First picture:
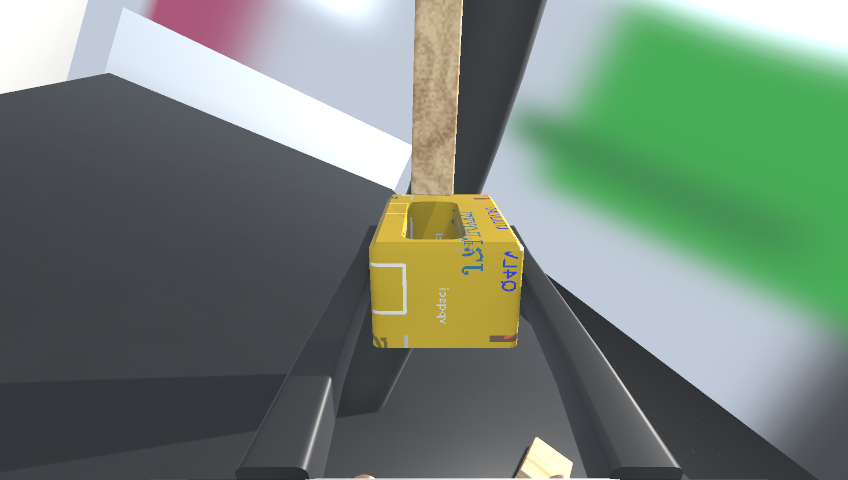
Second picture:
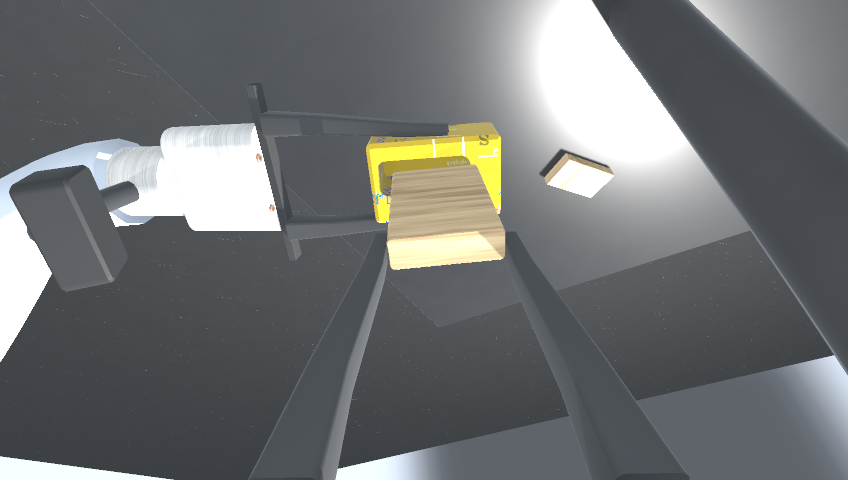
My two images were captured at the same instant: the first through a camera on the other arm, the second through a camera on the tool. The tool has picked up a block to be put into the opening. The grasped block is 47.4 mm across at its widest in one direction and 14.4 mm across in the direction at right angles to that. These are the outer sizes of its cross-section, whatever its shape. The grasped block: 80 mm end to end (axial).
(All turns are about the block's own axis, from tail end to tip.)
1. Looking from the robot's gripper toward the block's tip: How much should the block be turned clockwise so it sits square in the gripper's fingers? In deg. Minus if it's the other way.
4
